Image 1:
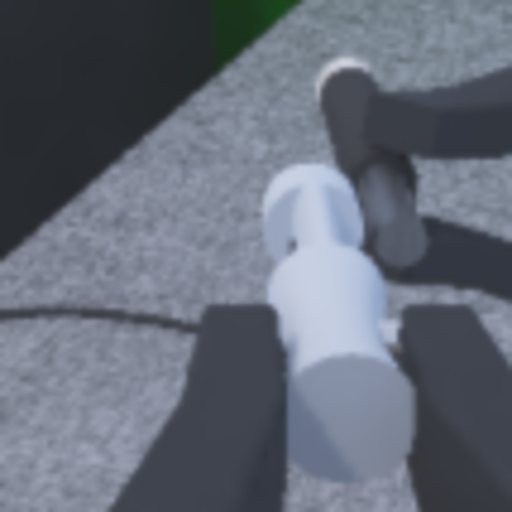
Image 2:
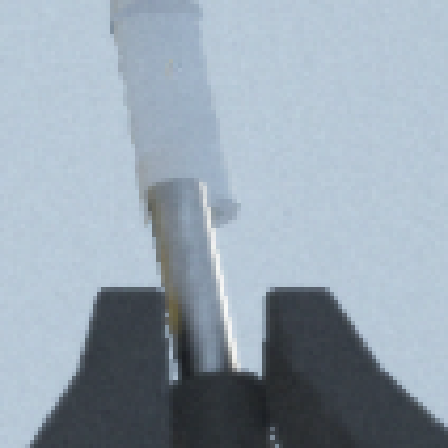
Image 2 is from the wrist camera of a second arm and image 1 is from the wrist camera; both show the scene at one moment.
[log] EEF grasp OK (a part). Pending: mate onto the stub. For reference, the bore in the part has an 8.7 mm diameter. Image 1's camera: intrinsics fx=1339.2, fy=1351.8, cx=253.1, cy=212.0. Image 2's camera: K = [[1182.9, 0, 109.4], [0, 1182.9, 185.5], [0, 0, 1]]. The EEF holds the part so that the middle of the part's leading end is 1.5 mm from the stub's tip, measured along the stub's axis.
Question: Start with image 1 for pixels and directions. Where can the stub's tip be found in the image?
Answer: [401, 242]
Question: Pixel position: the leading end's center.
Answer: [309, 208]
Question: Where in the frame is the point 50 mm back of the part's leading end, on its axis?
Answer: [336, 351]
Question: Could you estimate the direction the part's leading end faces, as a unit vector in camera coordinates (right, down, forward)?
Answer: [-0.02, -0.33, 0.94]
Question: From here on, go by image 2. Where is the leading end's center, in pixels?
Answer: [192, 218]
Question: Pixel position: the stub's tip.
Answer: [174, 189]
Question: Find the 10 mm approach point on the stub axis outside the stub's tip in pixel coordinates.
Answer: [163, 125]
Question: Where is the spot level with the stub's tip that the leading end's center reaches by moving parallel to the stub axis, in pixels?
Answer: [194, 227]
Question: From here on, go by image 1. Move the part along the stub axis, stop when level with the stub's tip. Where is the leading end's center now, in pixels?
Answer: [308, 205]
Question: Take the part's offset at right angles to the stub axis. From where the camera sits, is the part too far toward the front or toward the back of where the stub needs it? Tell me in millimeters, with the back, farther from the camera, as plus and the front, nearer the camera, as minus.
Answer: -9.8 mm
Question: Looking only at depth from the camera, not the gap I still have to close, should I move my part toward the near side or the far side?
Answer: Toward the far side.
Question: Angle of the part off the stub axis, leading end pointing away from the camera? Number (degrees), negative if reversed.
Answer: 0.0
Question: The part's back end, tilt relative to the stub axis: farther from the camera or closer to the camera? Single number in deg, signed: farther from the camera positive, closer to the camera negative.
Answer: 0.0
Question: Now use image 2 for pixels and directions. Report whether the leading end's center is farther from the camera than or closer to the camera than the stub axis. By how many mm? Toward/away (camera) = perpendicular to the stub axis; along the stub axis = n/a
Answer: farther, 15.6 mm
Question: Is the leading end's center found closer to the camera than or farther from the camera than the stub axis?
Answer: farther
